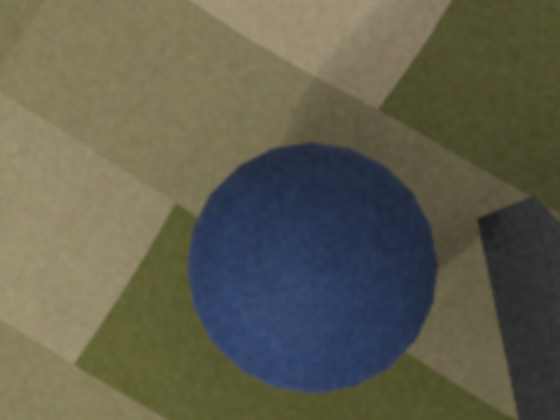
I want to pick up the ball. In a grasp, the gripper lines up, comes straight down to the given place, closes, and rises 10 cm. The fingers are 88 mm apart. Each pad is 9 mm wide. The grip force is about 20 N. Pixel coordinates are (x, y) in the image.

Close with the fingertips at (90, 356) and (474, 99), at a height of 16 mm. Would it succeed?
Yes
